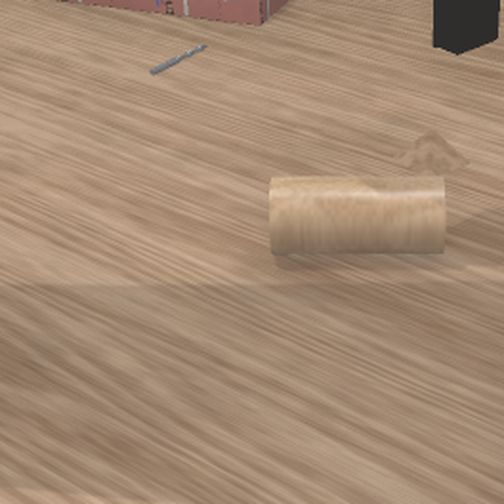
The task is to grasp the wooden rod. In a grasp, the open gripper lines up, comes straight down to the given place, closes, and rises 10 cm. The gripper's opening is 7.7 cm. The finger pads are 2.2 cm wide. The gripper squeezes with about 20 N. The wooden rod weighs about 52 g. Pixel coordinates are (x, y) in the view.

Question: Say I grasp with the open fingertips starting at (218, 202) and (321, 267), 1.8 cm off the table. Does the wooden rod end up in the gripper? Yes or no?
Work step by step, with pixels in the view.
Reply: Way in: clear.
The fingers overlap it by 1.9 cm from their tips.
They meet a corner or a slope.
That's too steep for friction to hold.
Answer: No
